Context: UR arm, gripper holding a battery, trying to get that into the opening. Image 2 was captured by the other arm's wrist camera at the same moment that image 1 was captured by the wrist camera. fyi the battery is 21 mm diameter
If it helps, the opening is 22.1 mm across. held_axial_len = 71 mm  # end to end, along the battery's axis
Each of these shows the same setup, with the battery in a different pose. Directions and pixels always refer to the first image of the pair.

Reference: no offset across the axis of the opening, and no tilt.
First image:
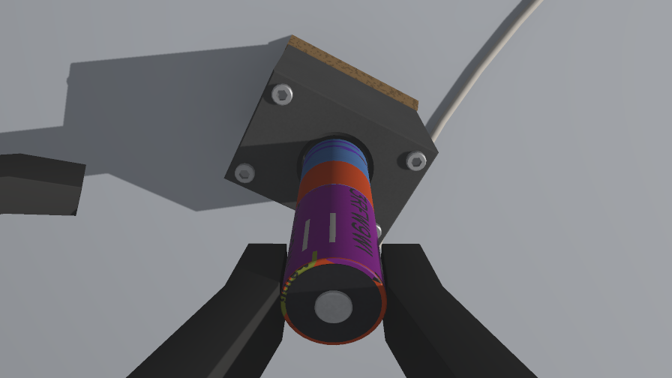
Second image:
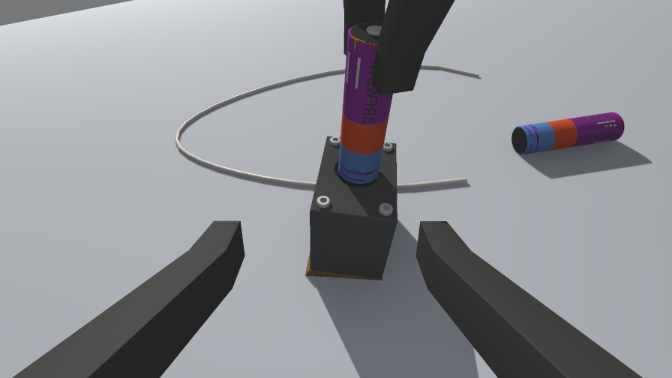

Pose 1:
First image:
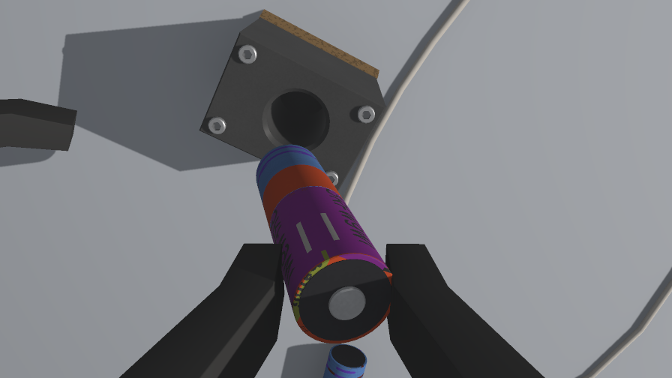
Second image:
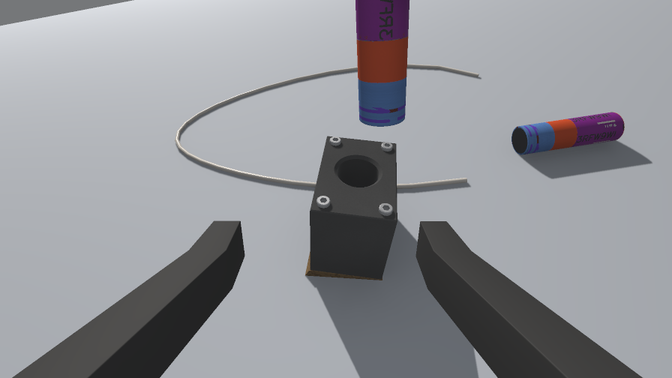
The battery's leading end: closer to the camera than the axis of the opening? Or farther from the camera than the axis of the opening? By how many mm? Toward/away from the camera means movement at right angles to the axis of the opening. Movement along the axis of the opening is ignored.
farther, 8.4 mm
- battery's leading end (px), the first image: (288, 175)
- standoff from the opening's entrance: 30.5 mm

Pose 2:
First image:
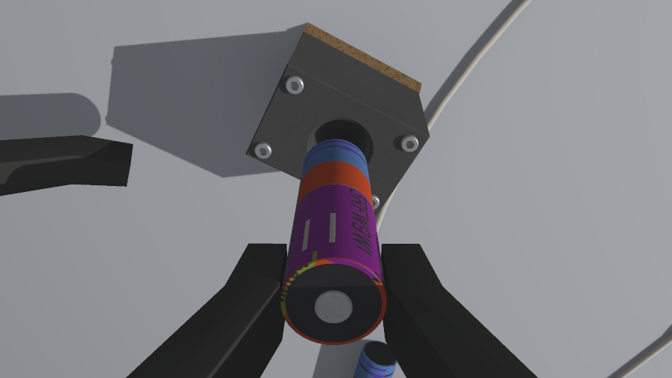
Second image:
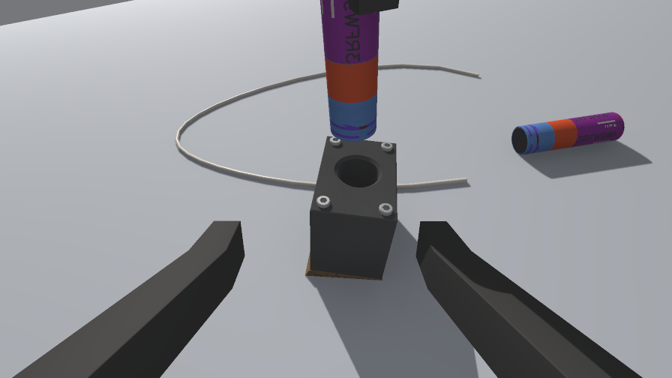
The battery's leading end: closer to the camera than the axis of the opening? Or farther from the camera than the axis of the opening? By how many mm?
closer, 5.3 mm
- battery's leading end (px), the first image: (335, 169)
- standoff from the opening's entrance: 27.3 mm

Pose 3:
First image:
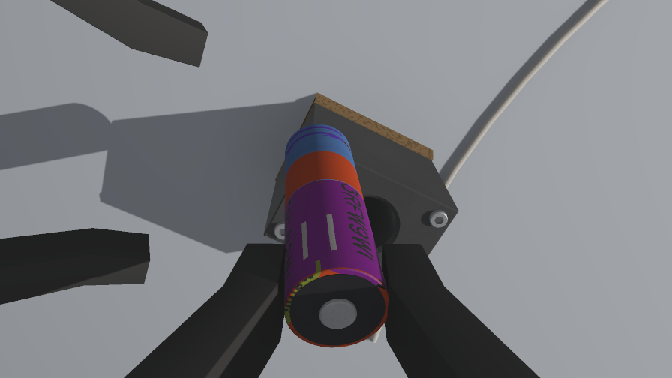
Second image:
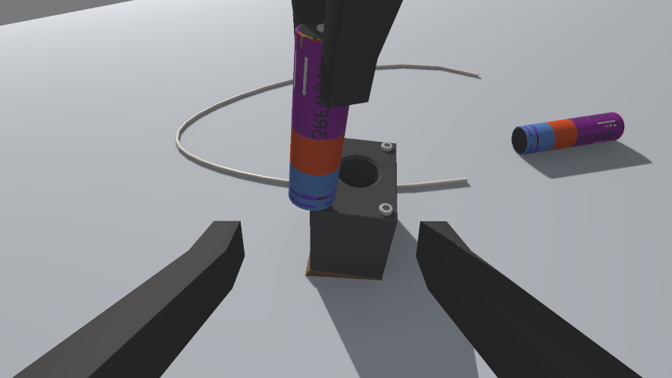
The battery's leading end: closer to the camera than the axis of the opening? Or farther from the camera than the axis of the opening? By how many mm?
closer, 31.5 mm
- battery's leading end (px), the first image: (317, 154)
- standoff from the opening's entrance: 7.4 mm

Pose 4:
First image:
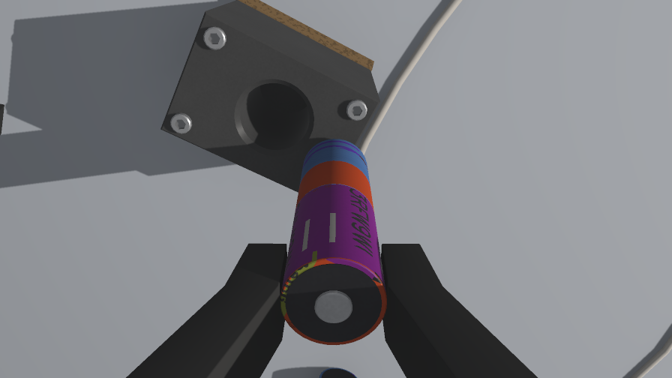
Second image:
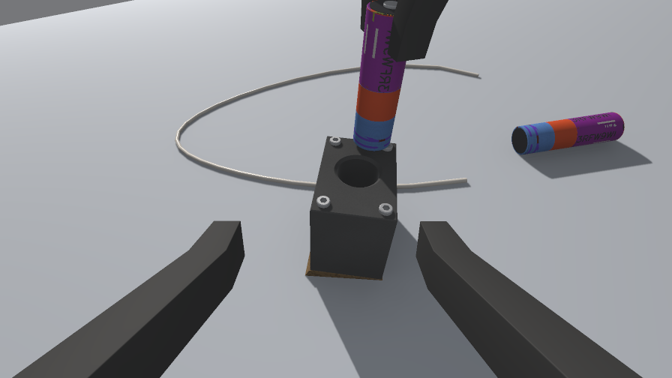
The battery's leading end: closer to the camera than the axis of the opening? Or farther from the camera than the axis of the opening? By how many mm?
farther, 12.1 mm
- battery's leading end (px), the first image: (335, 169)
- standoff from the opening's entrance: 2.3 mm
